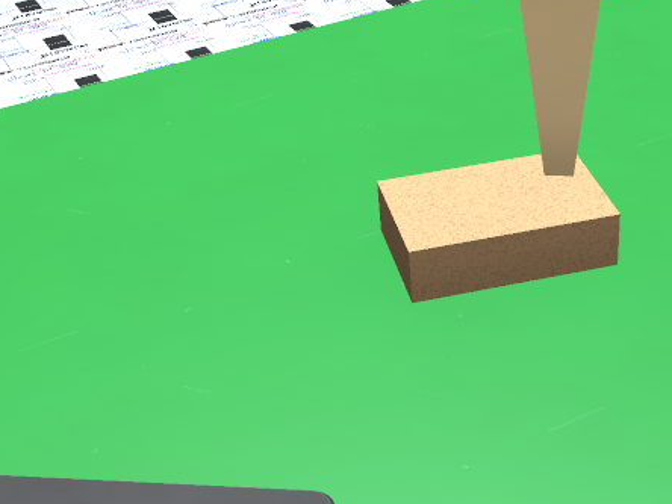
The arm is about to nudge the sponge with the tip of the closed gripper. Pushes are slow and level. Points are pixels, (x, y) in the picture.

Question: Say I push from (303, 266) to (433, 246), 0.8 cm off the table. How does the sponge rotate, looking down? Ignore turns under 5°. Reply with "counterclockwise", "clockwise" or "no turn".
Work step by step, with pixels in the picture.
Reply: In the picture, it goes mostly right.
The center of mass is at (495, 222). Projected to the push's height, it's at (496, 233).
The push's line passes through the center of mass.
Pushing right, through the center of mass, slides it with almost no turn.
Answer: no turn
